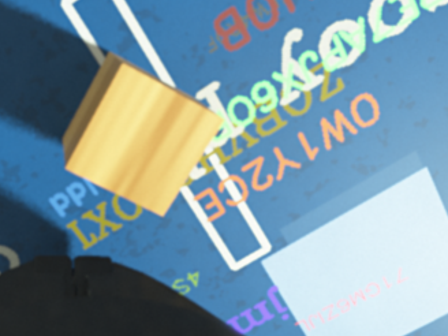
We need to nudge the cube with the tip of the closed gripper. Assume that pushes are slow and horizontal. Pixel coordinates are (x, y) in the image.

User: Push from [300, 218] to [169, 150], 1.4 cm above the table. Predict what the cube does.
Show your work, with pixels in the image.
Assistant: In the image, it goes mostly left.
The center of mass is at [134, 130]. Projected to the push's height, it's at [138, 135].
The push's line passes through the center of mass.
Pushing left, through the center of mass, slides it with almost no turn.
Answer: It slides along with almost no turn.
